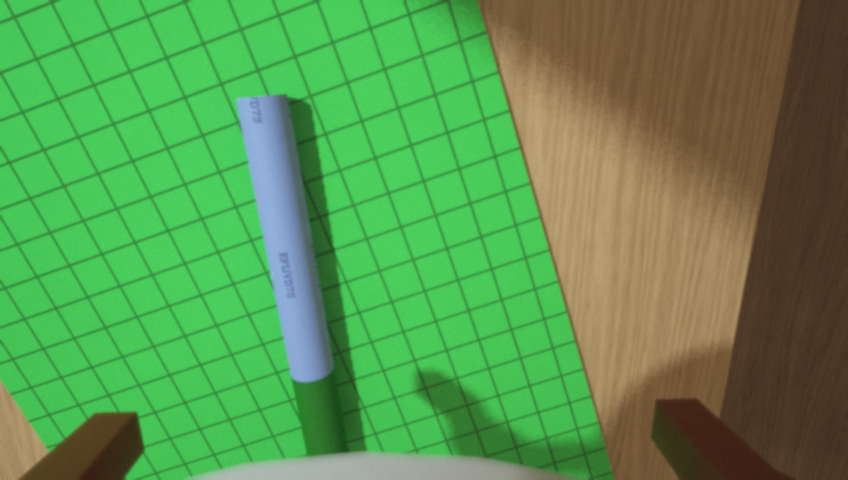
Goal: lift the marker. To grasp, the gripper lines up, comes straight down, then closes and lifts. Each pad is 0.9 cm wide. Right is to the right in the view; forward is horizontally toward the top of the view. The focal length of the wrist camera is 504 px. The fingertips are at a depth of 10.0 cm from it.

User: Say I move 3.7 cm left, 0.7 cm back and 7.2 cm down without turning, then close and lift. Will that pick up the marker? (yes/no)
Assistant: no

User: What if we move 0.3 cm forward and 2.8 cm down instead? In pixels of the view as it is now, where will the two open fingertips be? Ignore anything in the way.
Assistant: (197, 348) and (603, 339)

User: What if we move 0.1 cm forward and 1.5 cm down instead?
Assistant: (174, 386) and (623, 376)

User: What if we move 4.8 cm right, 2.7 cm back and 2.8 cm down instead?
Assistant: (393, 447) and (767, 437)

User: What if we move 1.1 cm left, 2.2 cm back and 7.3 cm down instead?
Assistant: (226, 350) and (517, 344)

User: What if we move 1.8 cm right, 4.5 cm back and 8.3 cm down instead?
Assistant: (319, 390) and (584, 384)

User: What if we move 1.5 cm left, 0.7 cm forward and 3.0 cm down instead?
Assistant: (138, 328) and (543, 320)

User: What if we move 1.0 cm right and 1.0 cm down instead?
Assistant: (214, 401) and (680, 390)
